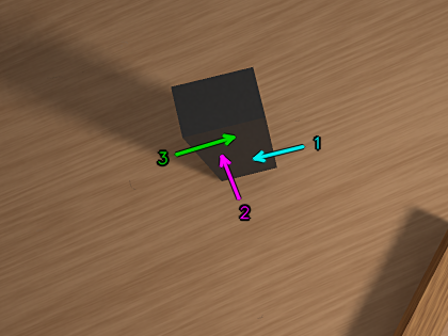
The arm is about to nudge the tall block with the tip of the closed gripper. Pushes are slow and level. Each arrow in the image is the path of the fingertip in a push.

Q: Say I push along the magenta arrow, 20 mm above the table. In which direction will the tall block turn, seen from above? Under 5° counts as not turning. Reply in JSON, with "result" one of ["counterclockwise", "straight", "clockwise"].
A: {"result": "clockwise"}
